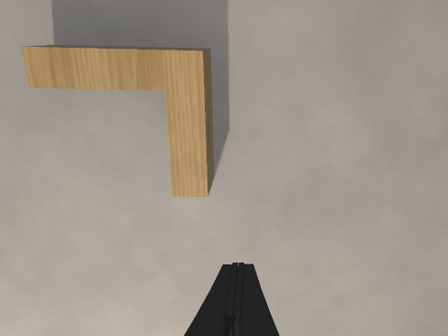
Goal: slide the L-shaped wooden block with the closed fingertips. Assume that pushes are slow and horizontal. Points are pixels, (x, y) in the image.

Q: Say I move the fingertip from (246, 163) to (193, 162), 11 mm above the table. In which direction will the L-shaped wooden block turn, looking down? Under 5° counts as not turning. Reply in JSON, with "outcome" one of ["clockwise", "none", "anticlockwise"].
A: {"outcome": "clockwise"}
